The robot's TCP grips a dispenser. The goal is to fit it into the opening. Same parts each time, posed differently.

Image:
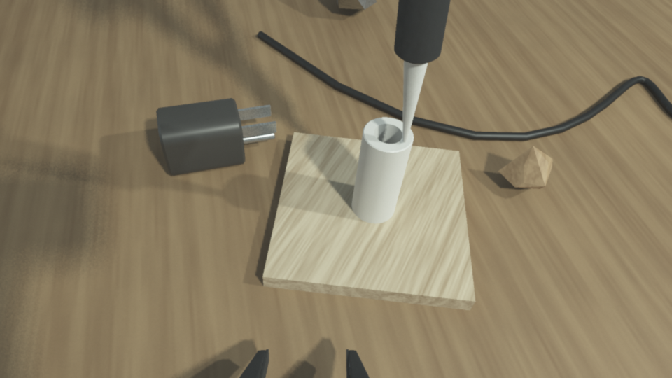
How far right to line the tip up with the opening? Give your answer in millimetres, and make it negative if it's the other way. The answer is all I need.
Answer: -6.8
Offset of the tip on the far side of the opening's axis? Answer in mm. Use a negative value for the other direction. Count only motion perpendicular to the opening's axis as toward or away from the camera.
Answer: -4.0
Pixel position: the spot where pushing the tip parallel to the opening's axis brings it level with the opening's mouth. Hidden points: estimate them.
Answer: (403, 144)
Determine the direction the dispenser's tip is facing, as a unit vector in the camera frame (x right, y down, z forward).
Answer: [0.01, 0.66, 0.75]
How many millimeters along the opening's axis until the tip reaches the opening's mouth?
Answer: 1.6 mm

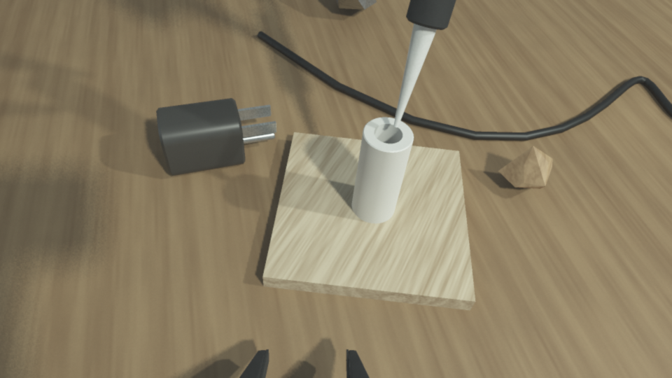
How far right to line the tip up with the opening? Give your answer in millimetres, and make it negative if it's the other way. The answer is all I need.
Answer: -2.2
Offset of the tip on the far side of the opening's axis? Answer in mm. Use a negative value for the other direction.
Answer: 1.5
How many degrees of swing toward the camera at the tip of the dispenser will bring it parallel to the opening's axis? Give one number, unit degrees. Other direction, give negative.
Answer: -21
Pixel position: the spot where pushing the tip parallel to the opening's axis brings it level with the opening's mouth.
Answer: (394, 132)
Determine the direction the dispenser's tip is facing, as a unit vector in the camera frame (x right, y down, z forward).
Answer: [-0.21, 0.85, 0.48]
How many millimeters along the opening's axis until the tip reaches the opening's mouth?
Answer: 3.1 mm

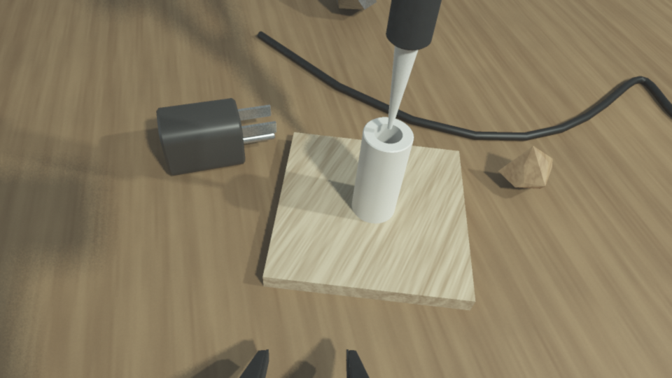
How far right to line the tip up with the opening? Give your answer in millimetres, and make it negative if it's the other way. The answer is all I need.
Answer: 0.0
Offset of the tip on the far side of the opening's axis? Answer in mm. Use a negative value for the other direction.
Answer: 0.0
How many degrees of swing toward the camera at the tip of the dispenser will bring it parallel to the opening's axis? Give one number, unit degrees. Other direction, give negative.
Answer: 0
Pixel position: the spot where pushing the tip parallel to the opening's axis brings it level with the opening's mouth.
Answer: (388, 133)
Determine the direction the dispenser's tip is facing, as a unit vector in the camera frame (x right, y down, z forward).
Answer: [-0.07, 0.65, 0.76]
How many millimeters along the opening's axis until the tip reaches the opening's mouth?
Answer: 3.0 mm

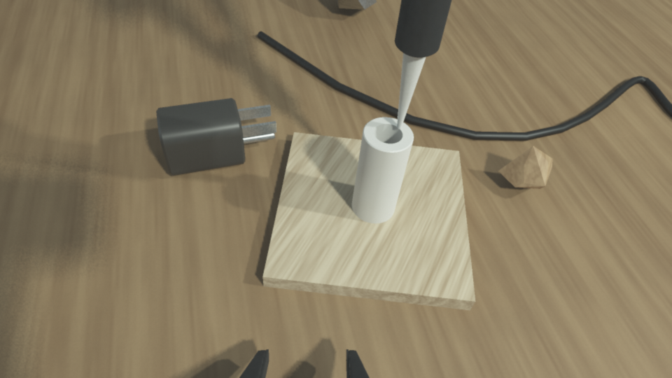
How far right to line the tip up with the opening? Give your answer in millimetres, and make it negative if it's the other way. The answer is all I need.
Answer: -3.6
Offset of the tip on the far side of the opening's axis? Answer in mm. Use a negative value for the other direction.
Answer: 4.4
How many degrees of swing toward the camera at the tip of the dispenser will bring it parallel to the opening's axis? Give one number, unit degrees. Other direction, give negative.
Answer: 4
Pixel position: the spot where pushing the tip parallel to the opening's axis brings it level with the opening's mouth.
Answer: (398, 128)
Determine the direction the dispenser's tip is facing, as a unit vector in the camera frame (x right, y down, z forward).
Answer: [-0.05, 0.60, 0.80]
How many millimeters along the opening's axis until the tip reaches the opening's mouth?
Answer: 0.4 mm

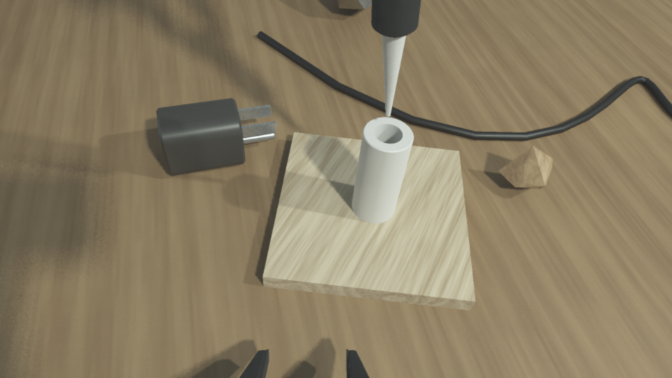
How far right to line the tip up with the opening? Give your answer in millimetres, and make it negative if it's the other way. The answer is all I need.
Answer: 1.6
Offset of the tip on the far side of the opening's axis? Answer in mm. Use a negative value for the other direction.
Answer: 2.4
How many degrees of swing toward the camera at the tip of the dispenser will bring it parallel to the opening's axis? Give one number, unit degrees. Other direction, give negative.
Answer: 4
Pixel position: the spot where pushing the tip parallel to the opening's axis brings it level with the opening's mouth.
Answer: (385, 128)
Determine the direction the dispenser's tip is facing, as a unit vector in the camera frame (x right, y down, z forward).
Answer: [0.03, 0.62, 0.79]
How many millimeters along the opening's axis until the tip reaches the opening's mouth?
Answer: 7.2 mm

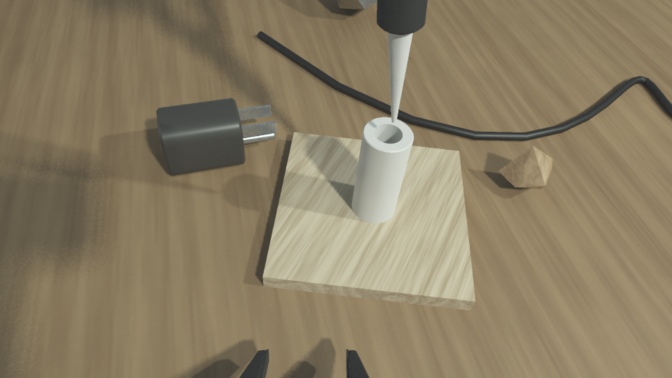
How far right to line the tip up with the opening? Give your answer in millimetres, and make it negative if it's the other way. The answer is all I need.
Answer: -1.1
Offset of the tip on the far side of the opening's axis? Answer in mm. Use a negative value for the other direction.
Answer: -4.3
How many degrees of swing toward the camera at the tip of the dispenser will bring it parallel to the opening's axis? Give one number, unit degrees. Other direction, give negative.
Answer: -1
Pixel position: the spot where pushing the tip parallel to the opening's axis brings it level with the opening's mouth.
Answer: (389, 141)
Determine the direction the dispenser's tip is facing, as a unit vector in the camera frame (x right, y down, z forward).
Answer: [0.03, 0.67, 0.74]
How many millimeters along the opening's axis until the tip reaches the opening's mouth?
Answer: 10.4 mm

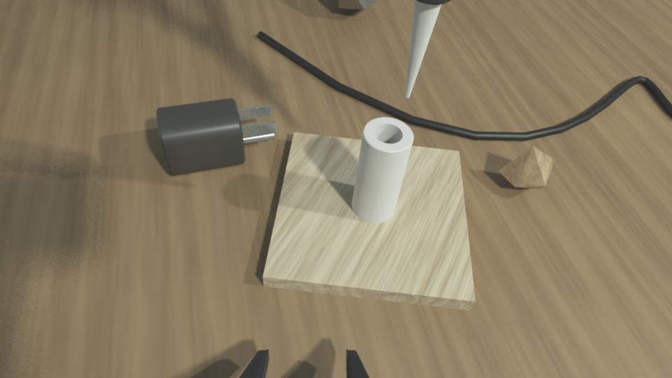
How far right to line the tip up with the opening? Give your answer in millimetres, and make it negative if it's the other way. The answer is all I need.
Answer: -3.9
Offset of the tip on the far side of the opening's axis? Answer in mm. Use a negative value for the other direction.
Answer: -3.3
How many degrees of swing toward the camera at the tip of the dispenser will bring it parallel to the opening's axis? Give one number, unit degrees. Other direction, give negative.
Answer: 2
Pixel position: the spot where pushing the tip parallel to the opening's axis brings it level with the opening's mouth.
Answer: (396, 141)
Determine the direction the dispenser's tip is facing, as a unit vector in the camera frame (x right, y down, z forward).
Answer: [-0.06, 0.62, 0.78]
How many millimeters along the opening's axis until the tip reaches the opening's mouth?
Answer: 22.2 mm

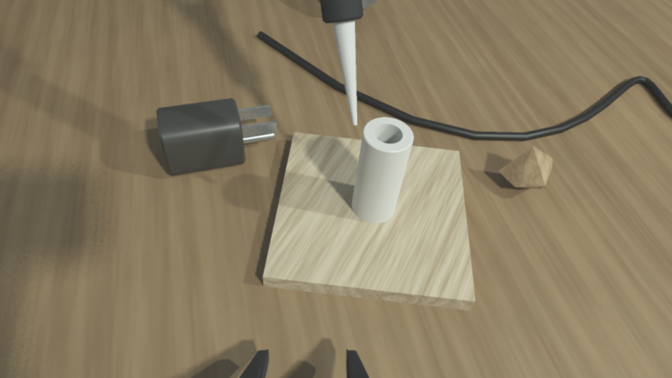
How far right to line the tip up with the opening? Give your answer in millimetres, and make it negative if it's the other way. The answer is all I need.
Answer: 13.7
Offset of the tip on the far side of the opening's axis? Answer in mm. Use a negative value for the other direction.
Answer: 1.3
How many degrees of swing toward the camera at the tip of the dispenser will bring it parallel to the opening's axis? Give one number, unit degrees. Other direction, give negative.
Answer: -26
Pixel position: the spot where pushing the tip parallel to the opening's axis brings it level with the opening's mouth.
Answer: (354, 125)
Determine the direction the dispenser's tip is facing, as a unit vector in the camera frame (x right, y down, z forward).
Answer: [0.12, 0.92, 0.36]
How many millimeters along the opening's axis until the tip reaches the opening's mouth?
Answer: 0.6 mm
